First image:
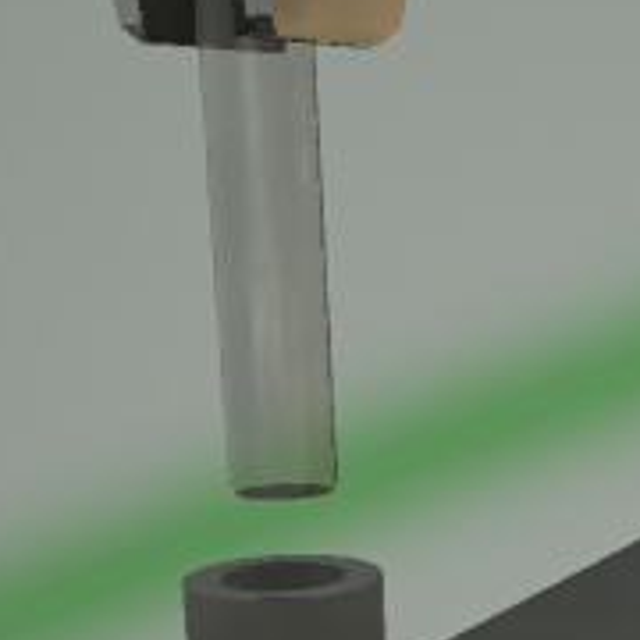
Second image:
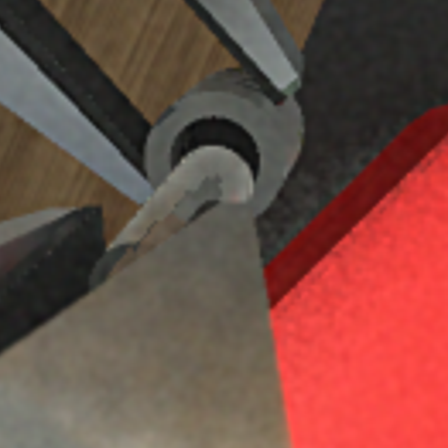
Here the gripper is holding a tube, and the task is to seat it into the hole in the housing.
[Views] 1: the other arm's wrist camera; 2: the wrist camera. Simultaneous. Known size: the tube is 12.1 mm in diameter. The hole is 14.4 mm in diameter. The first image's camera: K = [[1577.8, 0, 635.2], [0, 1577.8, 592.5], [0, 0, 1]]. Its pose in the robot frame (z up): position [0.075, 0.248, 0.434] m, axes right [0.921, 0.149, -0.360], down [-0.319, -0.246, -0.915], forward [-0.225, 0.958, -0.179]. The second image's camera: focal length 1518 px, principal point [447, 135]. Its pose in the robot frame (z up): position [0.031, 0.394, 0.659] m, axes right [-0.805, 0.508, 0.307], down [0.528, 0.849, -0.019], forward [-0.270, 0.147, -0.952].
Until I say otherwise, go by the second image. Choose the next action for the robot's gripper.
Move the tube 1.3 mm left and 1.7 mm up in the image. Then slide it straight in.
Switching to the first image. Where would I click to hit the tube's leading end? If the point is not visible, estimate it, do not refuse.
[284, 491]
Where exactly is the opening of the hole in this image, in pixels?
[283, 576]
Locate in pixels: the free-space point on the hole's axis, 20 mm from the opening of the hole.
[273, 400]
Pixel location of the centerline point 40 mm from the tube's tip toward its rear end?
[261, 124]
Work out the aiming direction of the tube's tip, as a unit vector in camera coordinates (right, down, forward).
[0.01, 0.97, 0.23]
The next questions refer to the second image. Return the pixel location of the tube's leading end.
[214, 183]
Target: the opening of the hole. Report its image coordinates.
[214, 160]
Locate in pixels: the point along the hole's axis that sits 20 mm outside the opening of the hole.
[193, 186]
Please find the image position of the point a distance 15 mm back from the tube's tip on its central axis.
[198, 205]
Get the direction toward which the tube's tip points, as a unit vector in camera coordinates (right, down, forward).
[-0.01, -0.18, 0.98]
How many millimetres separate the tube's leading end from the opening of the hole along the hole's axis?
9.3 mm
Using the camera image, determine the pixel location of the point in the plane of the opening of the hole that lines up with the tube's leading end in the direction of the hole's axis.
[223, 171]
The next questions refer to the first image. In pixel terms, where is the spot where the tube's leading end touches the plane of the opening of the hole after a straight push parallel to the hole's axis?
[288, 571]
